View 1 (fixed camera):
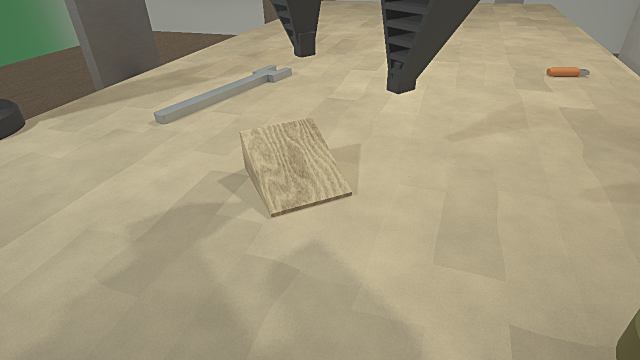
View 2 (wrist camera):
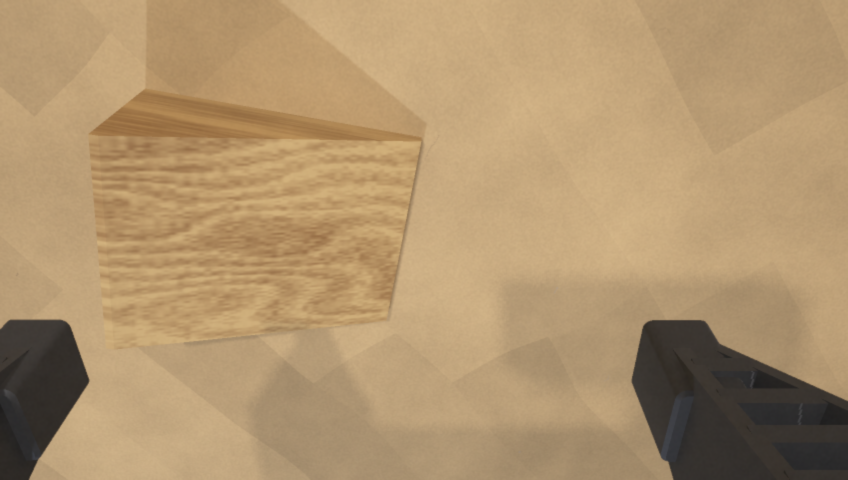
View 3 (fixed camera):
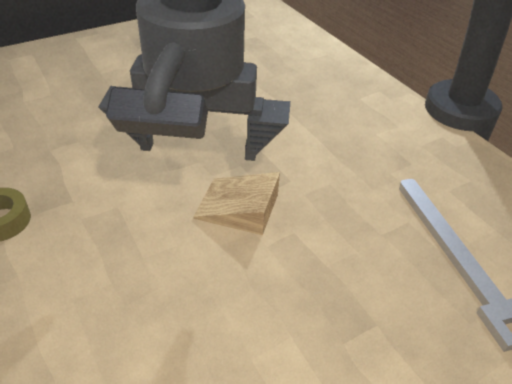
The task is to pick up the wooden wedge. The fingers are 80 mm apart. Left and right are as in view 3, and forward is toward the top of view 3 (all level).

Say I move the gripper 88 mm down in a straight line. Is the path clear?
No.
